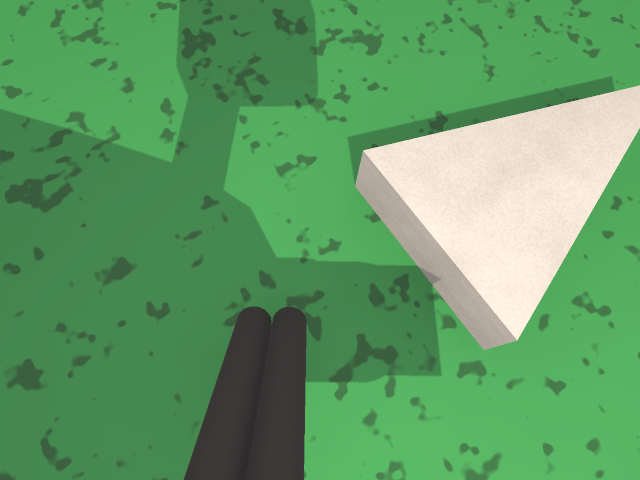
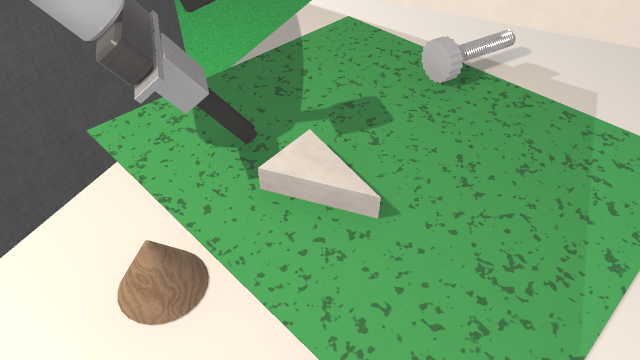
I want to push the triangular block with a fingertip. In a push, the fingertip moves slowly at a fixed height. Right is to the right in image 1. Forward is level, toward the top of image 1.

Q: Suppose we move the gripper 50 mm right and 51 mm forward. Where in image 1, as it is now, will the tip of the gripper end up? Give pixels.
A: [431, 173]

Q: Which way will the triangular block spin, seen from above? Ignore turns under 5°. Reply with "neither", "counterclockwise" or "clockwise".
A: clockwise
